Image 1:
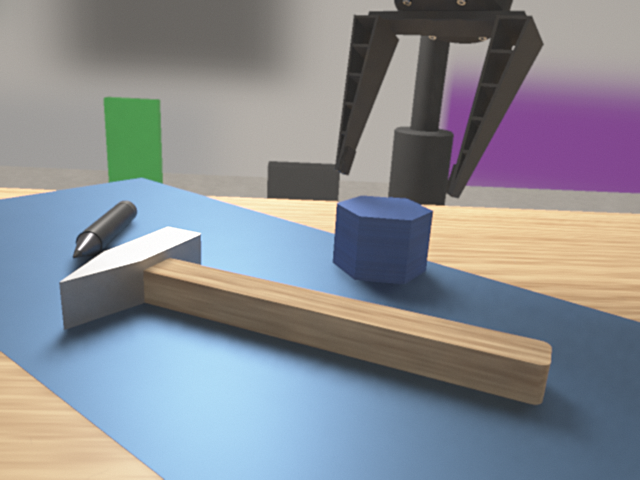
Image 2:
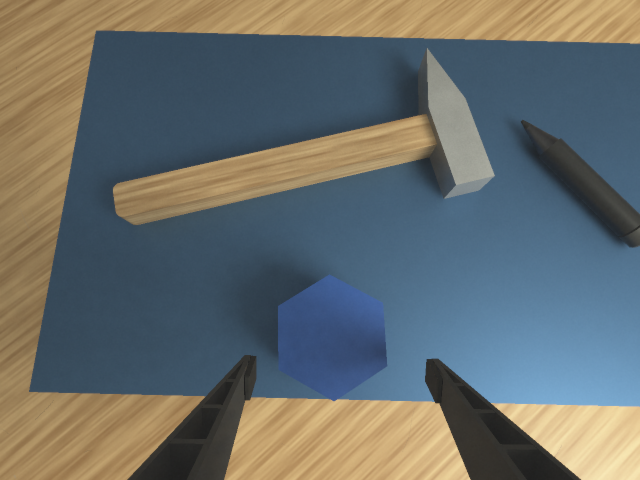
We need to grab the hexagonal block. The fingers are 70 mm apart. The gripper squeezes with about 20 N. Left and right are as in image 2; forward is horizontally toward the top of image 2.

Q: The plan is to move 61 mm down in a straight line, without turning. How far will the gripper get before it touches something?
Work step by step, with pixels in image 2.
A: Path of the gripper's tip: [341, 368] to [334, 360]
Height above the table: 48 mm to -13 mm
After 47 mm, a finger hits the table at [265, 369].
Answer: About 47 mm
